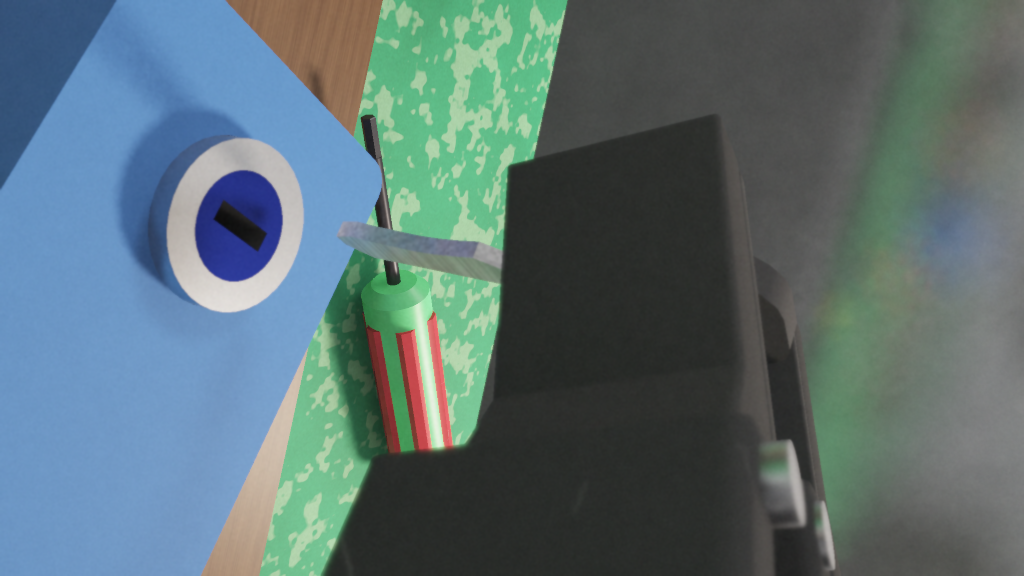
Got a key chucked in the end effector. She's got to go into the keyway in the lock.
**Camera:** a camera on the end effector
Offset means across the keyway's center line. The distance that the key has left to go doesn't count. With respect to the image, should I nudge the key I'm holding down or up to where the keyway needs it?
down
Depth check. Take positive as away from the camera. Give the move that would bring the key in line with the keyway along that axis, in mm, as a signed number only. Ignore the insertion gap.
-10.0
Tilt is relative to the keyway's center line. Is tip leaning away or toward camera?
toward
